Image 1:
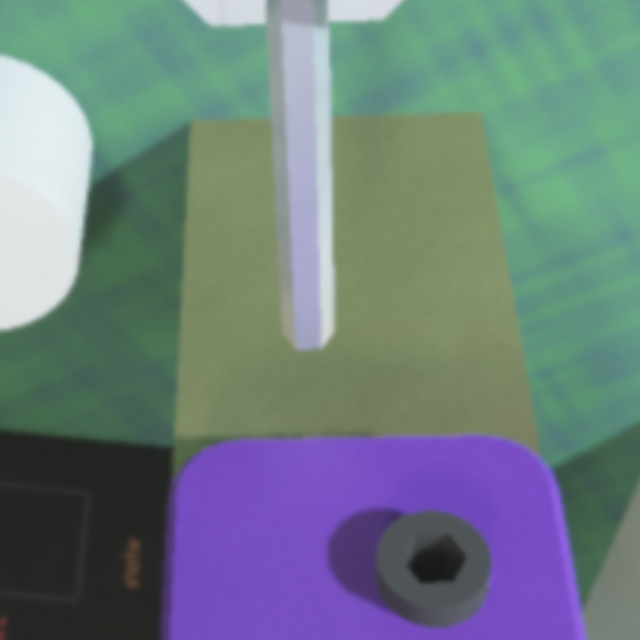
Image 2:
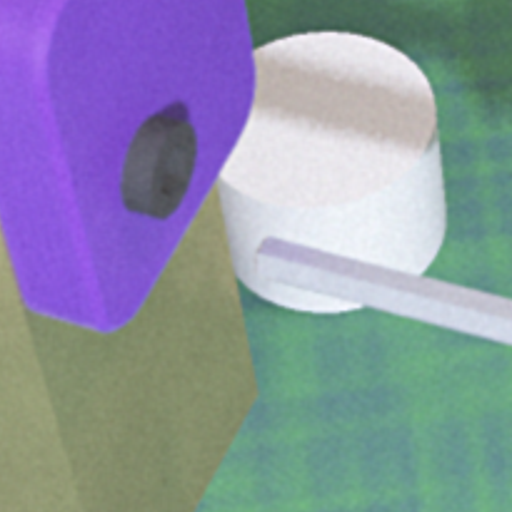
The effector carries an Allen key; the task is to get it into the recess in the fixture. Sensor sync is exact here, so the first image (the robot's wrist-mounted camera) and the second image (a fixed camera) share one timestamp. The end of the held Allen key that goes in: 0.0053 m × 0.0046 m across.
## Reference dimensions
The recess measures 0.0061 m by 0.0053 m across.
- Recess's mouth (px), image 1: [434, 557]
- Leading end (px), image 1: [308, 334]
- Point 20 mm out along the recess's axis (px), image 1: [446, 421]
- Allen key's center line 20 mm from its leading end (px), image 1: [303, 193]
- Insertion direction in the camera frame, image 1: [0.05, 0.71, 0.70]
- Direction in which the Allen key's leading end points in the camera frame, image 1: [0.06, 0.71, 0.70]
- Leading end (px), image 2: [262, 256]
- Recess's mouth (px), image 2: [174, 170]
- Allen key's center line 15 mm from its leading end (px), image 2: [386, 289]
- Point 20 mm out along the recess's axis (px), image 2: [353, 219]
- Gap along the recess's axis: 0.0016 m
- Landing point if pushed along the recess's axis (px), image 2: [249, 252]
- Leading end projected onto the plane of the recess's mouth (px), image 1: [308, 344]
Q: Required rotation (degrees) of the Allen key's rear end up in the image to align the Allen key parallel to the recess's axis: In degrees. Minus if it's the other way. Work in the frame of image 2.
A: -1
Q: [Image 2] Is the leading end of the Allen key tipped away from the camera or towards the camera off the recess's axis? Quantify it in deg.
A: 0°
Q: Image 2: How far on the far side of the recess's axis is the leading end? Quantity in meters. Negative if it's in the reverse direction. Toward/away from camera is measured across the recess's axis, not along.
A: 0.0277
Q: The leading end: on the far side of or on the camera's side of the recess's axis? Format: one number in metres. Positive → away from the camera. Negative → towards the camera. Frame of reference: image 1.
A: 0.0253
